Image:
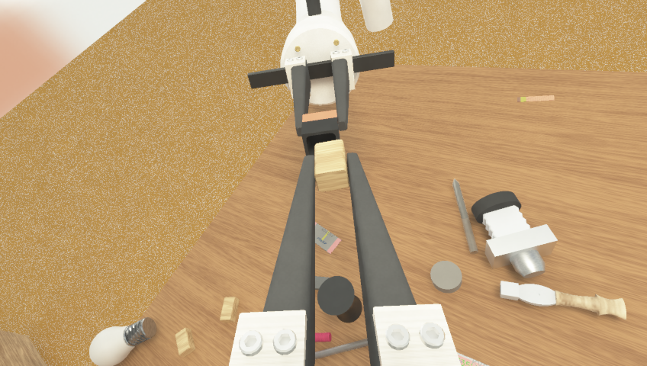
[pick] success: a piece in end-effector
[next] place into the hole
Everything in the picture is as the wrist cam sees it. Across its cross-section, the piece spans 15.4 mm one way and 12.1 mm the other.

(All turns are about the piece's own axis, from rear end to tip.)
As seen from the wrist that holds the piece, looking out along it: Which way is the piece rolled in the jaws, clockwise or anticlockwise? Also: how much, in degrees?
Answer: 8° anticlockwise
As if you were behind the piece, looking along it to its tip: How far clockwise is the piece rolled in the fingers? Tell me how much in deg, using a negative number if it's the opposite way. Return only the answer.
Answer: -8
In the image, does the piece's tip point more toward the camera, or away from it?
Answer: away
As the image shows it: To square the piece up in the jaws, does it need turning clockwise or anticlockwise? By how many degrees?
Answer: 8° clockwise
